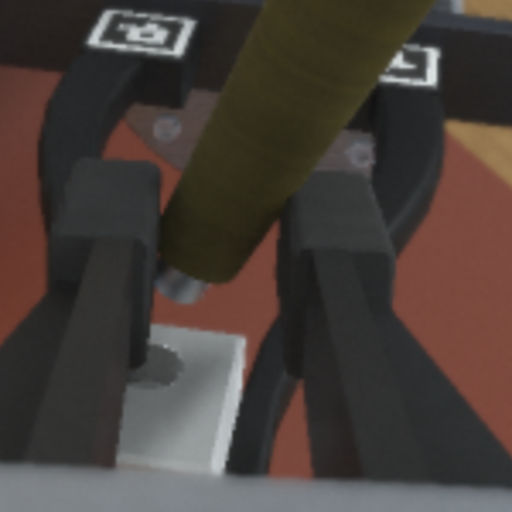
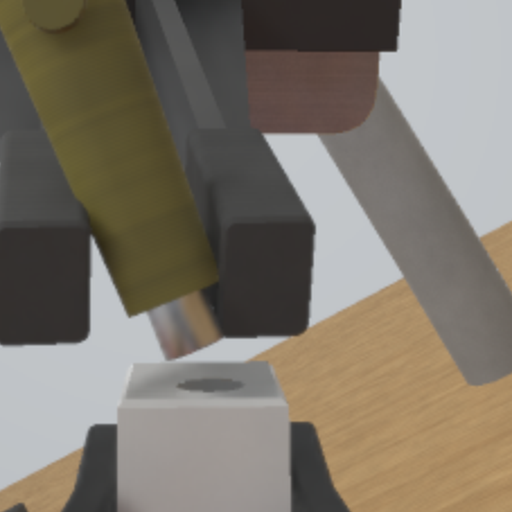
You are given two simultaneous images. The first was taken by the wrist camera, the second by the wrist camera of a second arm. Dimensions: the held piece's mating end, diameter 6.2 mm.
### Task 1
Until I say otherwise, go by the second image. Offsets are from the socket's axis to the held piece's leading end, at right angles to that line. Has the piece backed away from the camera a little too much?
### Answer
No
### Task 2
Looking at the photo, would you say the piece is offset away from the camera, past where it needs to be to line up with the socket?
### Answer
No
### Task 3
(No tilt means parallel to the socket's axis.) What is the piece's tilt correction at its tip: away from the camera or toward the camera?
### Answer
The tip needs 5° away from the camera.
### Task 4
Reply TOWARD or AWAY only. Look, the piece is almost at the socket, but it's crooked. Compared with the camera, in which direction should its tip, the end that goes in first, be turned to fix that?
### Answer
AWAY
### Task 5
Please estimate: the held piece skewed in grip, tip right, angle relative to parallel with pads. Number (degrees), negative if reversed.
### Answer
21
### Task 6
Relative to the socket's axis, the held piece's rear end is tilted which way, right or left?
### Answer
Left
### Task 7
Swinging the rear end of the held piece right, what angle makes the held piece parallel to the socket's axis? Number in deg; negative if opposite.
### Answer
21
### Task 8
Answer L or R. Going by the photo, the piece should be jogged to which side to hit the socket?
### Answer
R
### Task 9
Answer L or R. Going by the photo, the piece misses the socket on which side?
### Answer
L
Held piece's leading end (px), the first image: (177, 282)
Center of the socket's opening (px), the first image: (148, 365)
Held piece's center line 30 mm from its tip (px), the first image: (297, 83)
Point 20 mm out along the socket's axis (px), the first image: (153, 210)
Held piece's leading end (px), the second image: (195, 349)
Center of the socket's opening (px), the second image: (210, 384)
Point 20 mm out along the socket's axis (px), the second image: (207, 192)
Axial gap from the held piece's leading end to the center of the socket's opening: 5.0 mm
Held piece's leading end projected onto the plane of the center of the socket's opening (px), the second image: (195, 401)
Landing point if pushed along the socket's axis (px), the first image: (176, 318)
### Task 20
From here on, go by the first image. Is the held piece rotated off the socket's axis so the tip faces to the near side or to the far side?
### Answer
Far side
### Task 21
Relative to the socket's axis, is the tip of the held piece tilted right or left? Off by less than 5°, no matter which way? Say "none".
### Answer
Left
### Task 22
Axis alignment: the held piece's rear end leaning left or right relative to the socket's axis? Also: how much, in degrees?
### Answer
Right, 20°
